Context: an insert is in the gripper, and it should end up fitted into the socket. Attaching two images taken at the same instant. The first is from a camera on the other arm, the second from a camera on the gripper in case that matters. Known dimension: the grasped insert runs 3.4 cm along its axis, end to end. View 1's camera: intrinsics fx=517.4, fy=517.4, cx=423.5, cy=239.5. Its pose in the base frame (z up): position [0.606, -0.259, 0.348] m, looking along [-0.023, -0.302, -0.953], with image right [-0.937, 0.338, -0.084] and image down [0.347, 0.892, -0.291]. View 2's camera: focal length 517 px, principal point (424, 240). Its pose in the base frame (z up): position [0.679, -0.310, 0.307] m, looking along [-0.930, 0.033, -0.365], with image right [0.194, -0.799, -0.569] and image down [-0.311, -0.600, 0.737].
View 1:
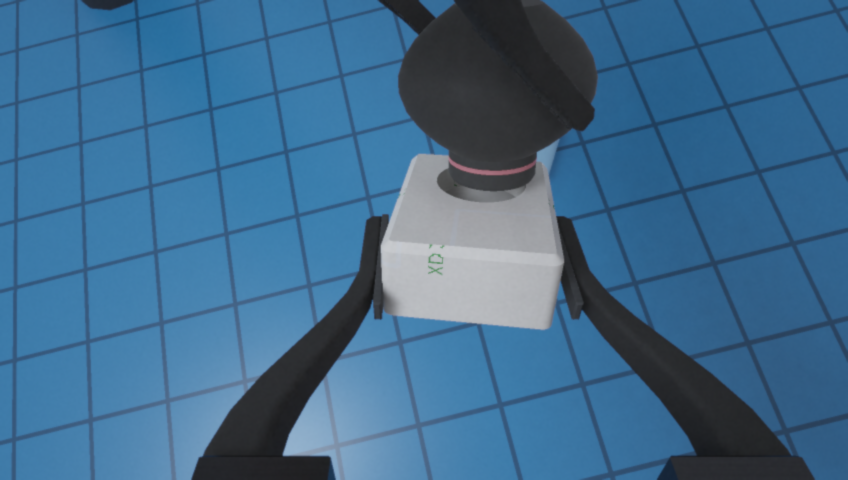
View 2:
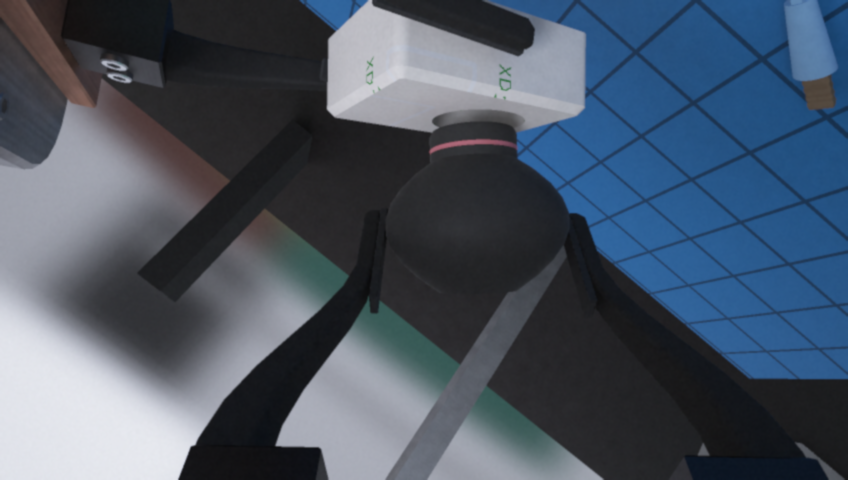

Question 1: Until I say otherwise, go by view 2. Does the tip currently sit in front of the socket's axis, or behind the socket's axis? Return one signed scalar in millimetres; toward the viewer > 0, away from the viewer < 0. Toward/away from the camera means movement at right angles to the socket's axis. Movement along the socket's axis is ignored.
-1.8
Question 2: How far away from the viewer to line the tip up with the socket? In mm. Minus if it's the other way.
-1.8
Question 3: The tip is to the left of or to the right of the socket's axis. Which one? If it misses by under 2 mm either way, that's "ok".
ok
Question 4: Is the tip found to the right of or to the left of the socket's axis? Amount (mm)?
1.1 mm left
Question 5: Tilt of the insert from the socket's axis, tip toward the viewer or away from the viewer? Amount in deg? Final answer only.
1° away
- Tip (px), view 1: (491, 173)
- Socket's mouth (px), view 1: (481, 181)
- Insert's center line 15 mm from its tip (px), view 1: (494, 105)
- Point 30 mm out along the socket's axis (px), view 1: (493, 37)
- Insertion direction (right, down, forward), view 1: [-0.02, 0.84, 0.53]
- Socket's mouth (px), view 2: (477, 121)
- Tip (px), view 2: (472, 132)
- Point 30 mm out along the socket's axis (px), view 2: (475, 263)
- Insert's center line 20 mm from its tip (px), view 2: (475, 225)
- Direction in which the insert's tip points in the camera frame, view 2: [-0.03, -1.00, 0.05]
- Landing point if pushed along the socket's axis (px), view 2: (472, 124)
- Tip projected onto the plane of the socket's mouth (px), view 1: (490, 181)
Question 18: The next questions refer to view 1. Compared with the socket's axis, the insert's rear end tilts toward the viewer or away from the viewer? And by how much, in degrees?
2° away
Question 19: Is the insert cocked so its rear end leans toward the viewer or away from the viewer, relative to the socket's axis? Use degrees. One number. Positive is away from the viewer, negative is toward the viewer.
2
